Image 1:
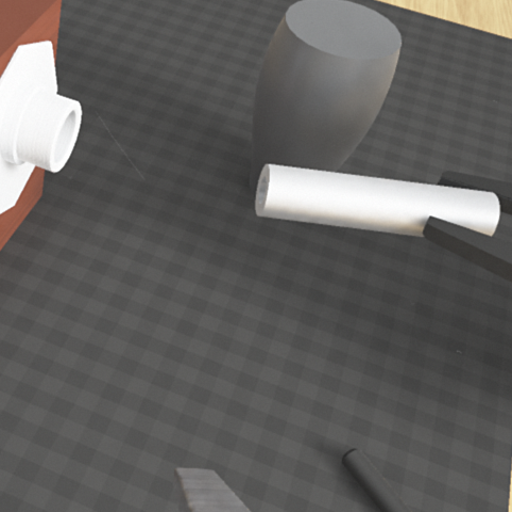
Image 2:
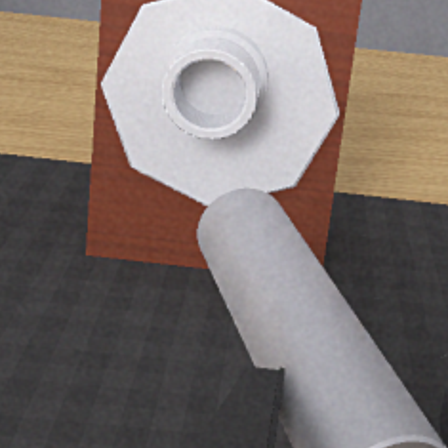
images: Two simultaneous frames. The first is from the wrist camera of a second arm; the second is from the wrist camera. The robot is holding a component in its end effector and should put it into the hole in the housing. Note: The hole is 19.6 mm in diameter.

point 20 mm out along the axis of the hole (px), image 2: (199, 119)
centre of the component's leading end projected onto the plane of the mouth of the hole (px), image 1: (82, 126)
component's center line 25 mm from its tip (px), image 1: (332, 198)
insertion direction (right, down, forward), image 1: [-0.91, -0.37, 0.21]
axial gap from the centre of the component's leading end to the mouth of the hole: 70.5 mm
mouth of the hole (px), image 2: (209, 95)
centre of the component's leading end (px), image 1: (262, 190)
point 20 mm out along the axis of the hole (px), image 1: (118, 156)

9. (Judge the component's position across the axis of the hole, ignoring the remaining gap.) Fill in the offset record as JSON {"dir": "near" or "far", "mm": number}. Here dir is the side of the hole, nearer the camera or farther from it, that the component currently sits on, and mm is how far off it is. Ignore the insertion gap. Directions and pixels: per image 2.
{"dir": "far", "mm": 2.1}
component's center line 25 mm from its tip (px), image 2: (276, 289)
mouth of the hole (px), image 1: (66, 137)
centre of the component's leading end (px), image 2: (241, 229)
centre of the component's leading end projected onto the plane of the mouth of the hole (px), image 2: (264, 118)
